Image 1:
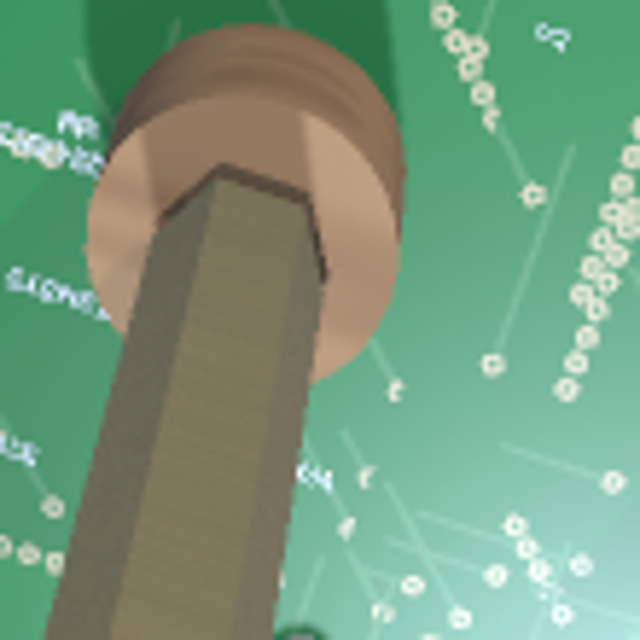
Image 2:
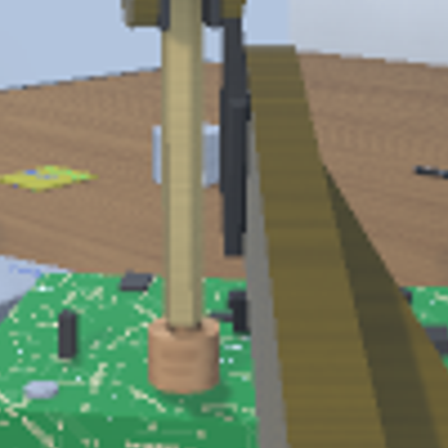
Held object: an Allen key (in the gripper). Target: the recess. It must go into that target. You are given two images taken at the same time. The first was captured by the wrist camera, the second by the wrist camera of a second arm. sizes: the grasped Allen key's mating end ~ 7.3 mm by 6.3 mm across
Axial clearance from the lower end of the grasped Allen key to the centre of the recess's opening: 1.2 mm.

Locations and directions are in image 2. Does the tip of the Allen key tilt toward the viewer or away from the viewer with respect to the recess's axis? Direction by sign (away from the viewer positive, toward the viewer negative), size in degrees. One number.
-0.7
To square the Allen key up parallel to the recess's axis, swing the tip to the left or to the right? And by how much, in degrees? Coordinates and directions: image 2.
0.1 degrees right
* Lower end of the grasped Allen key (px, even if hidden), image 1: (239, 259)
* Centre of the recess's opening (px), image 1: (242, 249)
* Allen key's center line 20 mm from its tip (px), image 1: (197, 460)
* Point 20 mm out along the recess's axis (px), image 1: (202, 441)
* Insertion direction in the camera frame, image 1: [0.00, -0.54, 0.84]
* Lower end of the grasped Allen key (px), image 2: (184, 320)
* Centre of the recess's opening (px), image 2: (184, 326)
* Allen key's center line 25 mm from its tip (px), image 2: (182, 182)
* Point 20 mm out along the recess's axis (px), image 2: (182, 217)
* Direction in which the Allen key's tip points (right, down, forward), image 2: [0.01, 0.98, 0.18]
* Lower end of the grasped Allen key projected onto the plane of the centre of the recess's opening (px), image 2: (184, 326)
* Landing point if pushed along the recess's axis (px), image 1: (241, 249)
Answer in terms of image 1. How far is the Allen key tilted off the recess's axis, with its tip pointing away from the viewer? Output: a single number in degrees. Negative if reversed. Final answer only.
-0.7
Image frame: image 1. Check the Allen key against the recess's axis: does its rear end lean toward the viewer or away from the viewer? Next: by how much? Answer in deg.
0.7 degrees away
